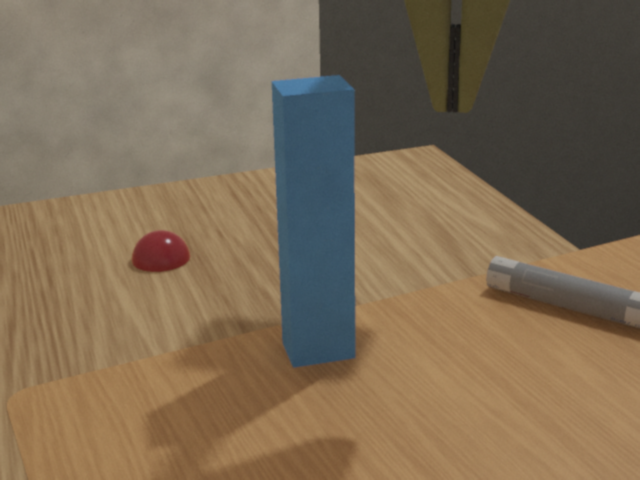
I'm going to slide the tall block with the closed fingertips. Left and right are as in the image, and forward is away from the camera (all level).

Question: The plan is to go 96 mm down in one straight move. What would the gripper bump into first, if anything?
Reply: The tall block
